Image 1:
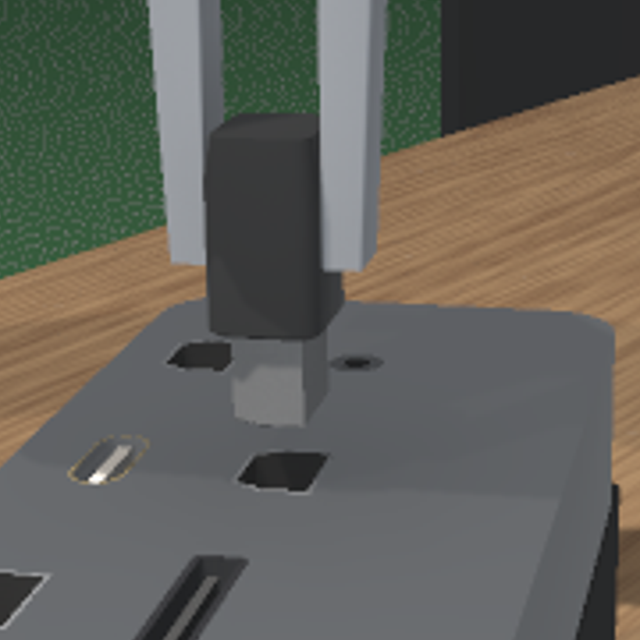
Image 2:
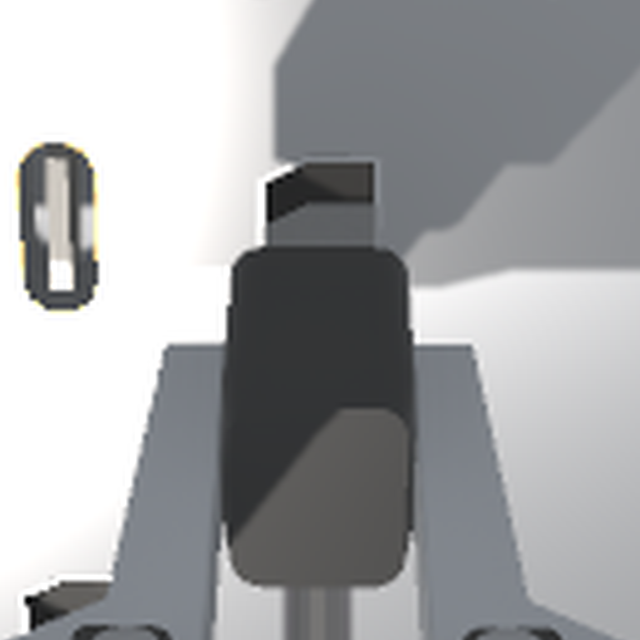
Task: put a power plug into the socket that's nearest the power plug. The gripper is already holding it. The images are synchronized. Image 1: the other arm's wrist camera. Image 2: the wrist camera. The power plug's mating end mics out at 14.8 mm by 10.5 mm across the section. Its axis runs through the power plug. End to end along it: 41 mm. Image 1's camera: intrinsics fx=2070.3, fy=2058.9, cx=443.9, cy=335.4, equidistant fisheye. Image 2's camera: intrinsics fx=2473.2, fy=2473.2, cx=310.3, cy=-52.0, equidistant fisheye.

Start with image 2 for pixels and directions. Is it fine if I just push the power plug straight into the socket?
Yes. It's lined up and straight, so push it straight in.
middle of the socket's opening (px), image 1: (282, 470)
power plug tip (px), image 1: (280, 408)
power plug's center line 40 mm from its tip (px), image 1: (272, 130)
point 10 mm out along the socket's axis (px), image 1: (280, 404)
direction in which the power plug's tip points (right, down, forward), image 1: [0.00, 0.95, 0.30]
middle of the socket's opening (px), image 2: (319, 231)
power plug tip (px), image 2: (319, 273)
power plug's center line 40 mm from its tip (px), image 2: (318, 495)
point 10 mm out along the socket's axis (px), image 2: (319, 277)
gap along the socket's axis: 9 mm
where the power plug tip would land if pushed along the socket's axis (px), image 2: (319, 231)
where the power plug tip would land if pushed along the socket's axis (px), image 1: (282, 470)
